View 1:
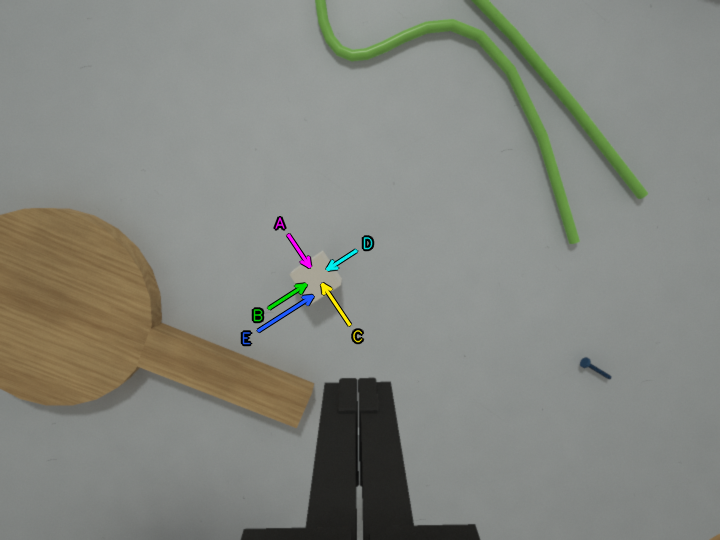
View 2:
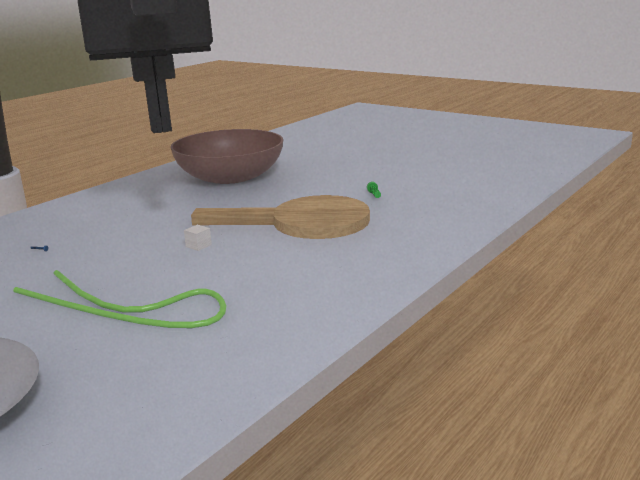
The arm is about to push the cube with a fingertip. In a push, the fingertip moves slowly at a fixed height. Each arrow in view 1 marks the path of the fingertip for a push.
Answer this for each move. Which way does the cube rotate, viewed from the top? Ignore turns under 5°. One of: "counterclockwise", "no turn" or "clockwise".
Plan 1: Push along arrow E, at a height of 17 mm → counterclockwise
